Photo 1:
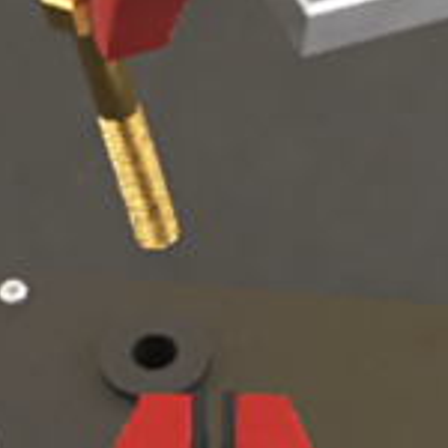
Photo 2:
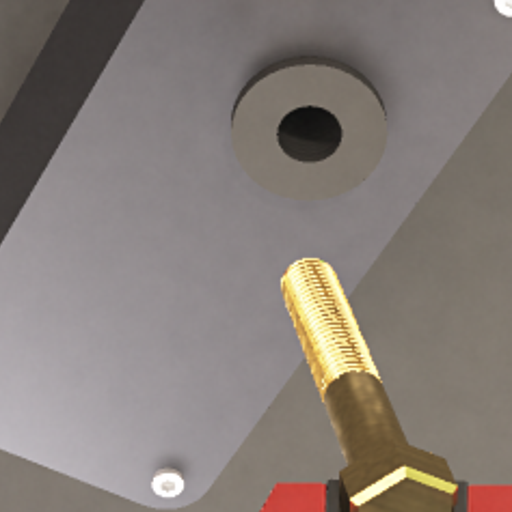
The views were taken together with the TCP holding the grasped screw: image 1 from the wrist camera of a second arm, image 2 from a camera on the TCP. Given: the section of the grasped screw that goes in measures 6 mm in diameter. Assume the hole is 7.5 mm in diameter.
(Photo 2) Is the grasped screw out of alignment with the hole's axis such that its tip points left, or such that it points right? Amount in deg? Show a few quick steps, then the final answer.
Tip at (307, 281)
30 mm back along its center line: (368, 431)
If it were straight, that would be at (320, 465)
The difference has a component of 50.0 px right
At about 10.91 px/mm, that's 50.0 / 10.91 = 4.6 mm
Its back end leans asin(4.6 / 30) = 9° that way, so its tip points left
Answer: 9° left
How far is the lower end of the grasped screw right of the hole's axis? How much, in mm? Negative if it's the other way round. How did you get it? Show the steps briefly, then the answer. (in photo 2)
Tip at (307, 281), hole at (309, 134)
Gap along the axis ≈ 26.9 mm
Pushed straight in, it lands at (298, 150)
Its miss has a component of 12.2 px left
Scale that way ≈ 8.66 px/mm
Offset = 12.2 / 8.66 = 1.4 mm
Answer: -1.4
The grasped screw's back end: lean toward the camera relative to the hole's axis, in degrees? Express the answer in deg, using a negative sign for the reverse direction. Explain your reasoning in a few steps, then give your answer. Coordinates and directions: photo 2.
If it were straight, the grasped screw would be seen about 35° from end-on
It's seen about 29° from end-on
Its back end leans 35 - 29 = 6° toward the camera, so its tip points away from the camera
Answer: +6
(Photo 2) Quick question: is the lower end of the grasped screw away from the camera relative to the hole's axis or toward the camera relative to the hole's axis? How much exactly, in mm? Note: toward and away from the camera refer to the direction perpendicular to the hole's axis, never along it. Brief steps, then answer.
Photo 2: tip at (307, 281), hole at (309, 134)
Photo 1: tip at (158, 235), hole at (154, 351)
Let g be the gap along the axis, d the offset away from photo 2's camera, and s the offset to the right in photo 2
s ≈ -1.4 mm
In photo 2 it looks 15.3 mm out along the axis: 0.5 g + 0.87 d + 0.01 s = 15.3
In photo 1 it looks 2.4 mm across the axis (right is positive): 0.94 d - 0.33 s = 2.4
Solving: g = 27.0 mm, d = 2.1 mm
Answer: 2.1 mm away
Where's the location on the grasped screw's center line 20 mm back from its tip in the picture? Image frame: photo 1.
(125, 129)
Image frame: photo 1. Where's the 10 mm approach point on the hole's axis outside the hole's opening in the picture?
(150, 310)
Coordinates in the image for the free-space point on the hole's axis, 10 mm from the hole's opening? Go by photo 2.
(313, 179)
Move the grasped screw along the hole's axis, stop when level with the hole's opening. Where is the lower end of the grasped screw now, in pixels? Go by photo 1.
(170, 353)
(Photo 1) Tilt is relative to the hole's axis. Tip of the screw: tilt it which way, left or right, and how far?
9° to the left
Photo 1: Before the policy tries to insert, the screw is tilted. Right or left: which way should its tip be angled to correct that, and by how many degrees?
Left, 9 degrees
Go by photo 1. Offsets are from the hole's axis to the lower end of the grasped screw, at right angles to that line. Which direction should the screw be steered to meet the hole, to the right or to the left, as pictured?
It should be steered to the left.
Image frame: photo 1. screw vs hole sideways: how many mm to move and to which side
2.4 mm, left
